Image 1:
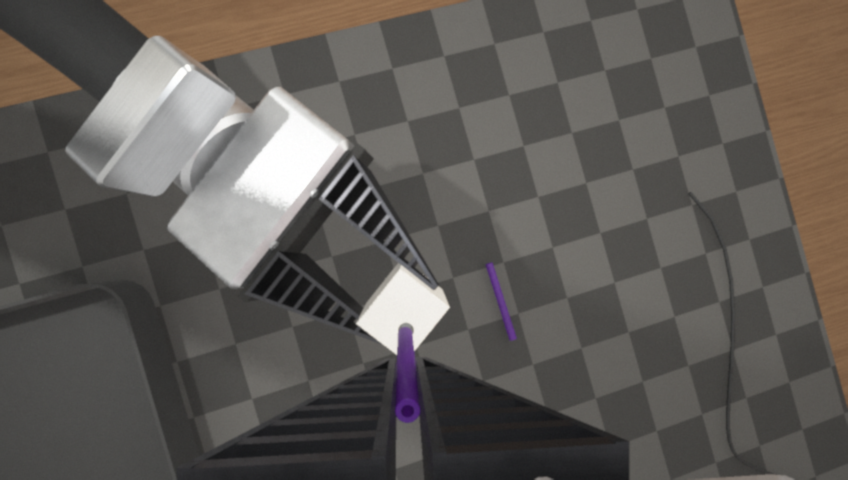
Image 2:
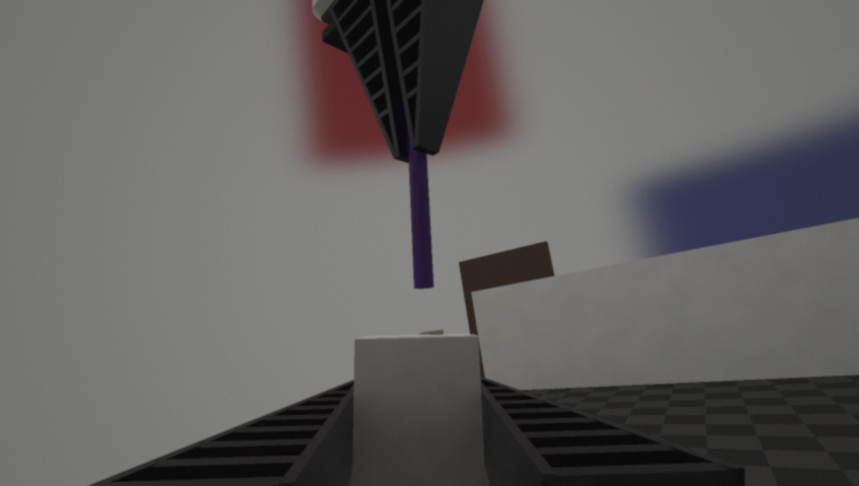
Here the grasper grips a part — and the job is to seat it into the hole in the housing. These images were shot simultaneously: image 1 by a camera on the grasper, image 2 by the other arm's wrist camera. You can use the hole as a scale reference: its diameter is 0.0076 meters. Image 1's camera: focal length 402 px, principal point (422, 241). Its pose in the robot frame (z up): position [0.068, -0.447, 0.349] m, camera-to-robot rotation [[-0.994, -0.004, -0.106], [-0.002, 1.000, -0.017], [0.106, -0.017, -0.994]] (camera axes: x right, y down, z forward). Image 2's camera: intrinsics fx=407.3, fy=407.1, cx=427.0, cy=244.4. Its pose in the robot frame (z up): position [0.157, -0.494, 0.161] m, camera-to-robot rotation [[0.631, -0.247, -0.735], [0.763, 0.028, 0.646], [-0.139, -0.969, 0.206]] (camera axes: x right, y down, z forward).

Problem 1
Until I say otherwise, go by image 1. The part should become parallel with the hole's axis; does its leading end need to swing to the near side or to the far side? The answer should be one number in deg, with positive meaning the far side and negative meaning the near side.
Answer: -1
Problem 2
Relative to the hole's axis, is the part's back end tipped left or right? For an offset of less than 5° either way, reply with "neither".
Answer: neither
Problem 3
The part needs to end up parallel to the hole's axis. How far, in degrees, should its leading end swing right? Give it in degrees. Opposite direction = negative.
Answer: 1
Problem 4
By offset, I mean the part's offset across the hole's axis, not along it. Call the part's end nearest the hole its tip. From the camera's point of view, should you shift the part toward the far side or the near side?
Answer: The far side
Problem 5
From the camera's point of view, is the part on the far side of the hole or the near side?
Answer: The near side
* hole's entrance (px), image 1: (405, 330)
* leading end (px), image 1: (405, 334)
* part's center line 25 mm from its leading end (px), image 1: (405, 353)
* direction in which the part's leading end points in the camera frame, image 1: [-0.05, -0.05, 1.00]
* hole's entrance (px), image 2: (431, 335)
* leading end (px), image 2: (423, 287)
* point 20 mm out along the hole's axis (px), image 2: (429, 272)
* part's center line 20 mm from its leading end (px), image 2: (421, 227)
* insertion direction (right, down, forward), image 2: [0.02, 0.98, -0.20]
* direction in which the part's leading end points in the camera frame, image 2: [0.05, 0.98, -0.21]
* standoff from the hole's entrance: 14.9 mm
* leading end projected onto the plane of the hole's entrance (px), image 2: (424, 335)
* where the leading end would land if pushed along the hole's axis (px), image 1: (405, 324)
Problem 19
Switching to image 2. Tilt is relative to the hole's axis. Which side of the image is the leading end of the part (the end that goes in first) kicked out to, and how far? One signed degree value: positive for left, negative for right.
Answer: -2°
